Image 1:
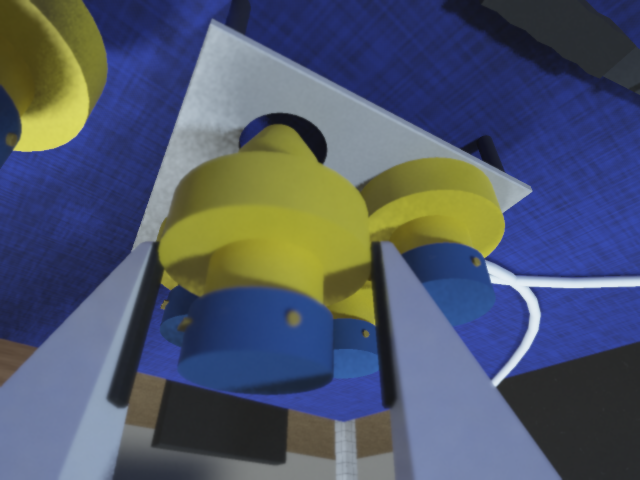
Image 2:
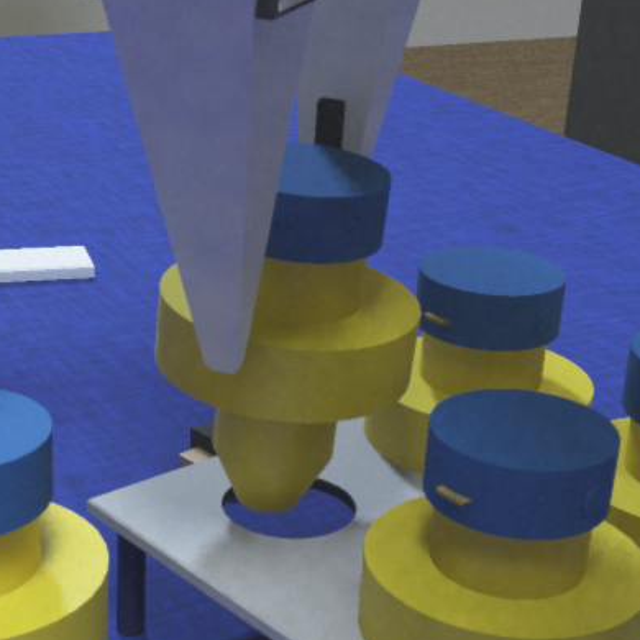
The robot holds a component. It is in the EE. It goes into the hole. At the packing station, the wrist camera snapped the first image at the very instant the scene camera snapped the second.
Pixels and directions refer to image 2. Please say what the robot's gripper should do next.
Tilt the component's rear end 3.3° left, pivoting on its tip. Shift the component 3.9 mm right. Then push it straight in.
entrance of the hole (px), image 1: (283, 150)
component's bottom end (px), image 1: (279, 140)
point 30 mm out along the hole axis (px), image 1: (275, 240)
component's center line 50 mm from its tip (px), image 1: (261, 326)
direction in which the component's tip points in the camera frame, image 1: [0.01, -0.83, 0.56]
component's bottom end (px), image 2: (266, 497)
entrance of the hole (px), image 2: (289, 504)
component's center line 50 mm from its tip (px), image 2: (299, 223)
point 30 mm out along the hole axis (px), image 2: (298, 343)
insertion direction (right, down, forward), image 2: [-0.04, 0.91, 0.42]
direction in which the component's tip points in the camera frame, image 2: [-0.10, 0.89, 0.45]
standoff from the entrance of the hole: 0.9 mm
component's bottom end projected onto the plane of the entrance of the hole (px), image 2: (266, 501)
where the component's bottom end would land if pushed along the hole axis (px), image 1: (280, 138)
